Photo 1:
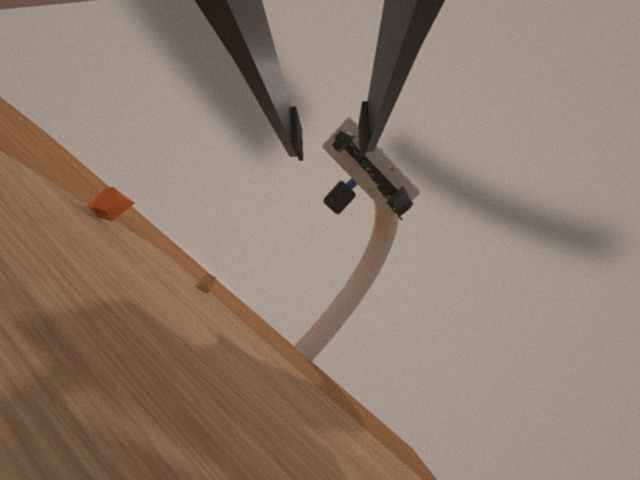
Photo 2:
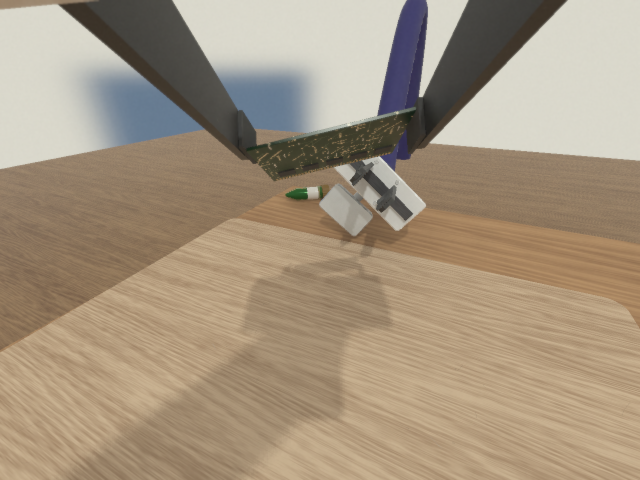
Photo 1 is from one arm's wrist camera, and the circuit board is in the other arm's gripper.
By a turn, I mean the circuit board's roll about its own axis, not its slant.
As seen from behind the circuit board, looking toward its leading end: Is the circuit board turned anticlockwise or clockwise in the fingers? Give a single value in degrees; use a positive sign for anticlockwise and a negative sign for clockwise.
10
